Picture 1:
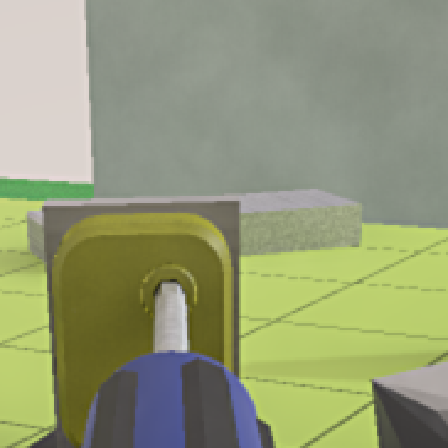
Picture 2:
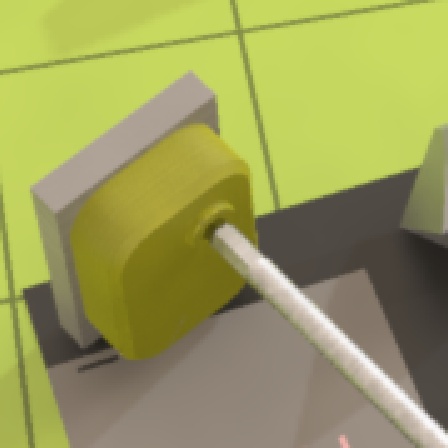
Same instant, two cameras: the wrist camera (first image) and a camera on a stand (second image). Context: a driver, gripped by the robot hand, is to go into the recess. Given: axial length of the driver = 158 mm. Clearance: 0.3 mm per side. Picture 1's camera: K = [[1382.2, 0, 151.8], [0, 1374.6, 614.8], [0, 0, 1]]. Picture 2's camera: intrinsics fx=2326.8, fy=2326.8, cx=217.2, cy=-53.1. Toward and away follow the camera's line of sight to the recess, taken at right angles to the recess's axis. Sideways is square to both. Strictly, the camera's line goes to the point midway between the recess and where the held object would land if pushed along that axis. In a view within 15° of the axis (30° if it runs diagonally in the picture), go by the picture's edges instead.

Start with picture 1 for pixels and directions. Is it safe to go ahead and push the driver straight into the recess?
Yes. It's lined up and straight, so slide it straight in.

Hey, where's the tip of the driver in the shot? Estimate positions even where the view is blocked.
(169, 295)

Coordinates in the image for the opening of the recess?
(168, 294)

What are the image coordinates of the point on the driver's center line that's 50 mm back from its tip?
(171, 365)

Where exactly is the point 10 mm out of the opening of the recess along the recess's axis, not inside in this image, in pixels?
(169, 306)

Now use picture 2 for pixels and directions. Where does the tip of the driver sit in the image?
(220, 233)

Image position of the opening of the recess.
(213, 229)

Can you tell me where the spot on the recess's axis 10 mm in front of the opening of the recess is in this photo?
(250, 264)

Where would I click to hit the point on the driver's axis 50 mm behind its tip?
(411, 420)

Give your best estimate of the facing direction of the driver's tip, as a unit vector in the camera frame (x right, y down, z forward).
[-0.65, -0.57, 0.50]

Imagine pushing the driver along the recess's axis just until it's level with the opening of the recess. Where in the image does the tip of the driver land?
(214, 228)

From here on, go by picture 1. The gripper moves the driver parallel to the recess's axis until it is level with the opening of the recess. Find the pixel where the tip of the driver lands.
(169, 293)
